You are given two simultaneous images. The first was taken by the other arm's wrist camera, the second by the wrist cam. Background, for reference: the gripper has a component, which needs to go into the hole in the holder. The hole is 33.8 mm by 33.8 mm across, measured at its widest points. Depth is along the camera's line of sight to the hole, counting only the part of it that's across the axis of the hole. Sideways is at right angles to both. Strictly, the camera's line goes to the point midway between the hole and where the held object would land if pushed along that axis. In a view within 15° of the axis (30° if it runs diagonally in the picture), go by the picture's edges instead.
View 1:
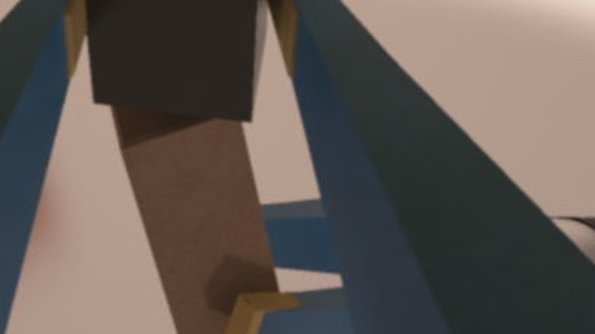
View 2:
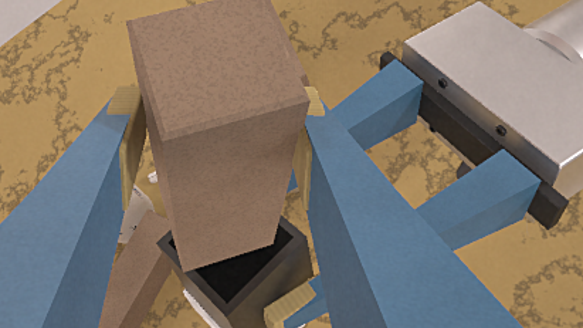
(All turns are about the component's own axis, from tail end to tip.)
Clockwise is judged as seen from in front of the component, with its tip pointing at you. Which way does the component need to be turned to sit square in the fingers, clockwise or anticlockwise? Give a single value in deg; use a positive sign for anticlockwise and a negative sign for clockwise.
18
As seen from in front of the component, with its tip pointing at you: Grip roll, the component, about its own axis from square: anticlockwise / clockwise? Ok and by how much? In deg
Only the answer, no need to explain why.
18° clockwise
